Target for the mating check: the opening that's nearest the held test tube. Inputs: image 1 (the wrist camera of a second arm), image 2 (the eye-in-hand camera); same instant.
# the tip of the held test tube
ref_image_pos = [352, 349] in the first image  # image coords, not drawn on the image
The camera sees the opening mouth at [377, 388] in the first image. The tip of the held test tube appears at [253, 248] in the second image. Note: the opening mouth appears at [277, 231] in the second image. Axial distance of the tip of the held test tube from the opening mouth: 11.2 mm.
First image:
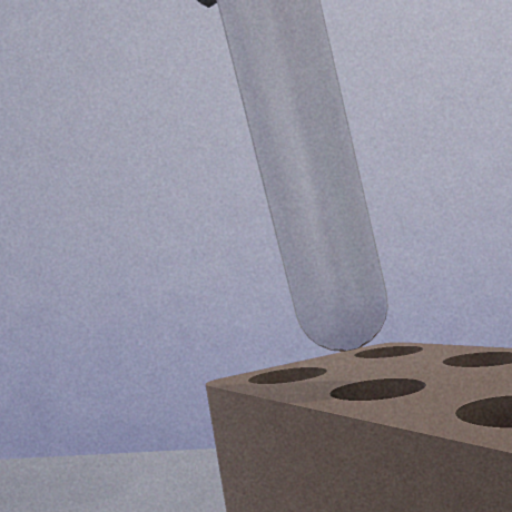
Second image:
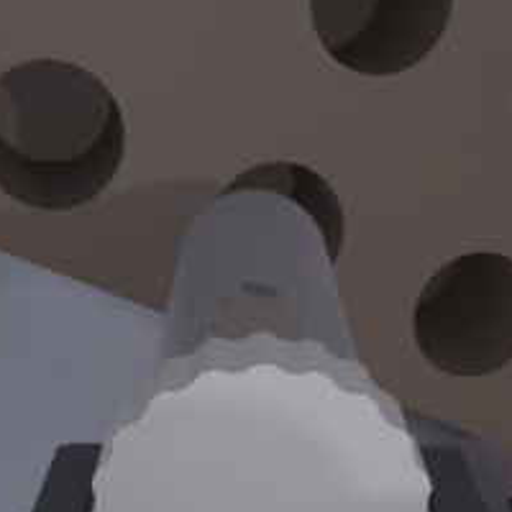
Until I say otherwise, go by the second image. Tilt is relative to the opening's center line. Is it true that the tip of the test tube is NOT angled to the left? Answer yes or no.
yes
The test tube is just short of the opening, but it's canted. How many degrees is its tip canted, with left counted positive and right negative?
-9.1°
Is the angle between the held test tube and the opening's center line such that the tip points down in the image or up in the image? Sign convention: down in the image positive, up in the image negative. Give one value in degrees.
1.1
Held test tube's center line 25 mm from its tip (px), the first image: [330, 259]
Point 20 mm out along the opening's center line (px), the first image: [370, 316]
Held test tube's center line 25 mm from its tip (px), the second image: [254, 282]
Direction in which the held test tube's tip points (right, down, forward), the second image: [-0.01, -0.40, 0.92]
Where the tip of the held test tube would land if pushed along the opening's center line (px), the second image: [243, 234]
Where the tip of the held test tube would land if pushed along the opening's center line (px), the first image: [356, 388]
